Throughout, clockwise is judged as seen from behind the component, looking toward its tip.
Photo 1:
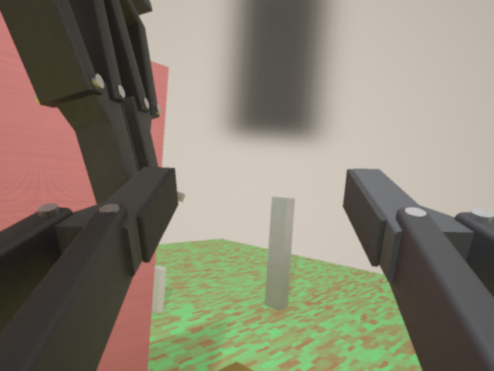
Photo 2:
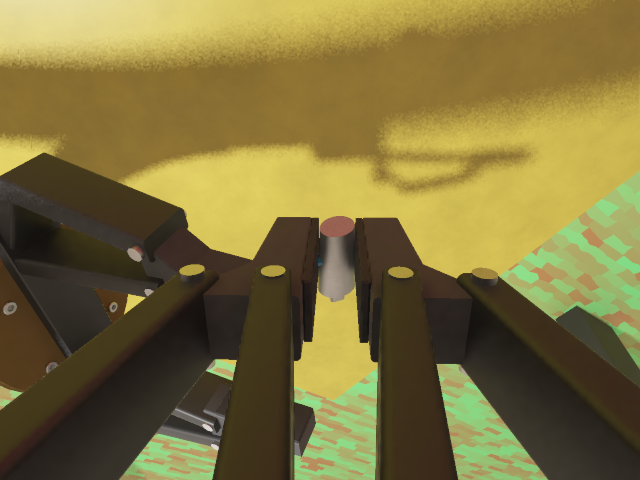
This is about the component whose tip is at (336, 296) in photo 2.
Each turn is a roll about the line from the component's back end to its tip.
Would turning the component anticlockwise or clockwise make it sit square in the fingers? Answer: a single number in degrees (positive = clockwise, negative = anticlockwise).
17
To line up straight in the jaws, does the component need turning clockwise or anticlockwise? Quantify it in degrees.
17° clockwise
